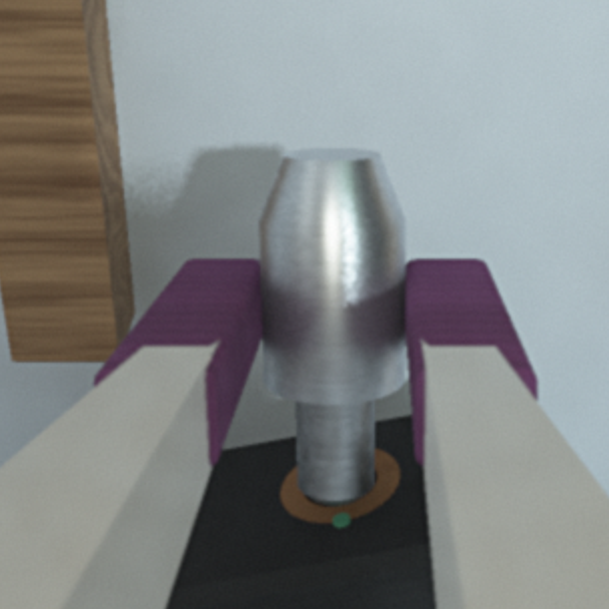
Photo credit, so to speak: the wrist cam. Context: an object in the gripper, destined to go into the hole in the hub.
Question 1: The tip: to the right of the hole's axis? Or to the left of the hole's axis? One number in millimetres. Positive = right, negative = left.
-0.8
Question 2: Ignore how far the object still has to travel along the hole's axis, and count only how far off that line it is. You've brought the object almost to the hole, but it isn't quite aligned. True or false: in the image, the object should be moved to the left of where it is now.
False
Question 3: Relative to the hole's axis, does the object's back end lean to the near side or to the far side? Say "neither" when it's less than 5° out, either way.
Far side
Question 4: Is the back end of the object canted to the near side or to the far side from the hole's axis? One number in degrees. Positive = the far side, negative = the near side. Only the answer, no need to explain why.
9.0
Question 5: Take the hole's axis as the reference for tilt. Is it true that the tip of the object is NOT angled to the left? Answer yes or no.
no
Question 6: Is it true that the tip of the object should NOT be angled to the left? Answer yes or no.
yes
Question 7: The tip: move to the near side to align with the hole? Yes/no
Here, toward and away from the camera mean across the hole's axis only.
No
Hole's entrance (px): (340, 482)
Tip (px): (336, 493)
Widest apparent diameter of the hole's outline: 76 px
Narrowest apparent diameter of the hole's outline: 45 px
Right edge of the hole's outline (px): (376, 472)
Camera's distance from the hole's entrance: 12.1 cm
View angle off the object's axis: 63.2°
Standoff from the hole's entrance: 2.3 mm
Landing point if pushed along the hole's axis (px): (340, 509)
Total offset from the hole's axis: 5.1 mm
